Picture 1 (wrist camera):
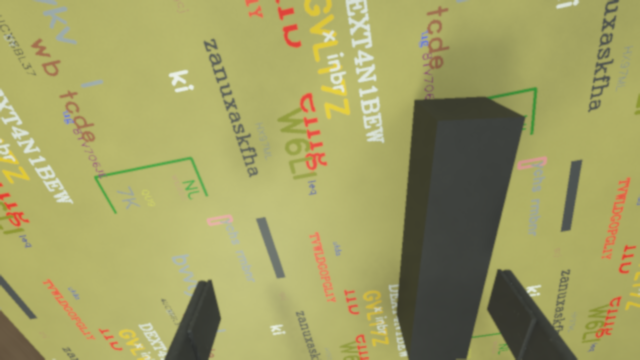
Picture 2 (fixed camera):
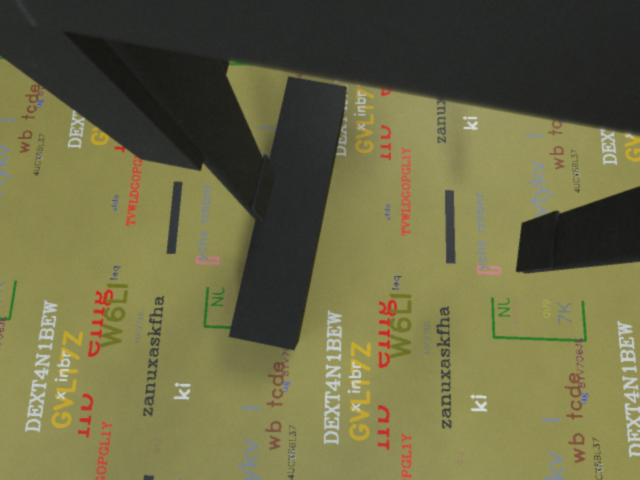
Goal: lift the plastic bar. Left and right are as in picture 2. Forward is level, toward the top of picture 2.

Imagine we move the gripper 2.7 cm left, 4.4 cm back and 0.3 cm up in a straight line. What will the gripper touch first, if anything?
Nothing
